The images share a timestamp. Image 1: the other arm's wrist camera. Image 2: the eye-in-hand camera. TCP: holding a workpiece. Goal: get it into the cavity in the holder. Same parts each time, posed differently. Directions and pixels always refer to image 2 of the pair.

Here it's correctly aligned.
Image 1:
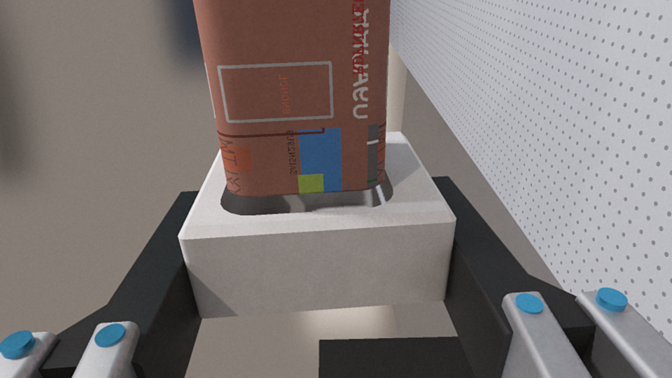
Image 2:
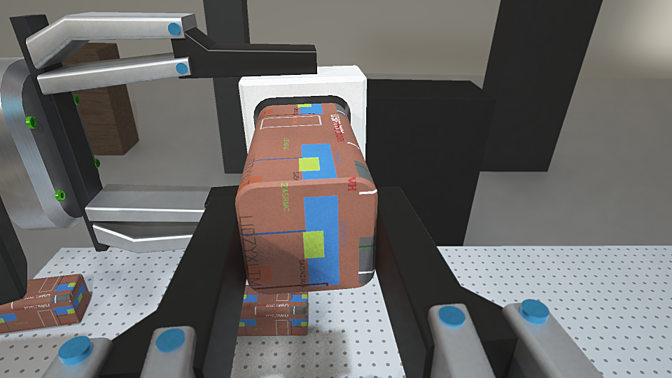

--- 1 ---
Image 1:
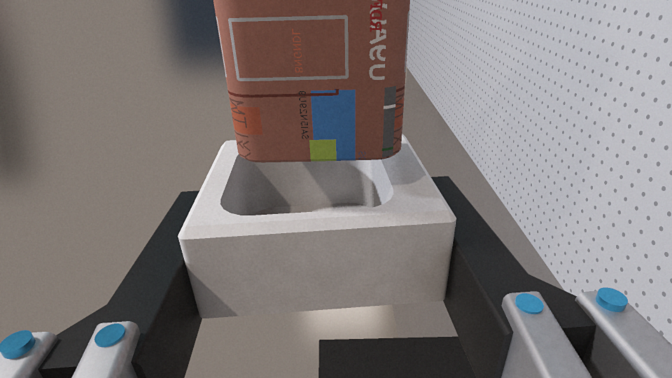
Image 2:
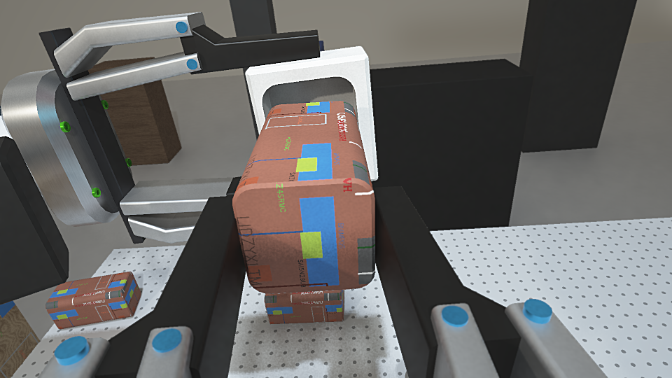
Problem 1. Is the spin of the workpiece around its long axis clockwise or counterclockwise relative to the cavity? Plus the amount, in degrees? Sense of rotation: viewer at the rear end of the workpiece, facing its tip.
4.0 deg clockwise

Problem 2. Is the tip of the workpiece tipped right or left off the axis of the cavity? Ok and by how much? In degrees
0.5 deg right
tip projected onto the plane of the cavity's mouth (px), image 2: (314, 135)
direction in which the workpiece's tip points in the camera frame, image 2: [-0.03, -0.47, 0.88]

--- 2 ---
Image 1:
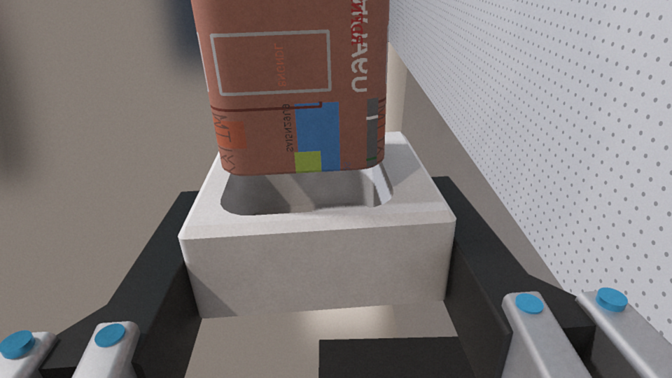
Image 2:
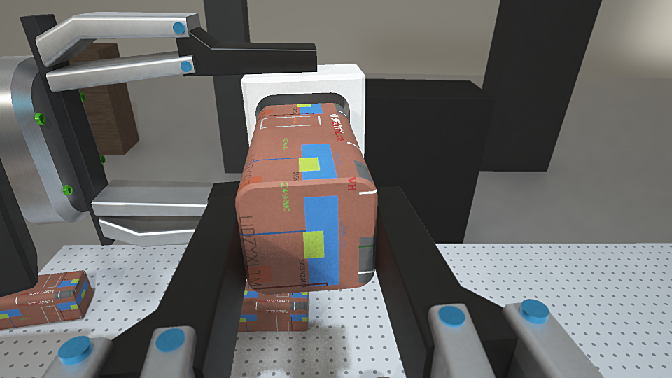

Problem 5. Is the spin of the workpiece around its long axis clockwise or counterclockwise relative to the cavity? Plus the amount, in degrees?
0.0 deg

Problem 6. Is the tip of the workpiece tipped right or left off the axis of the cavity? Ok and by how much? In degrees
0.1 deg left
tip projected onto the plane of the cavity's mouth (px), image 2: (303, 138)
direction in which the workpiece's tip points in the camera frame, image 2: [-0.10, -0.46, 0.88]
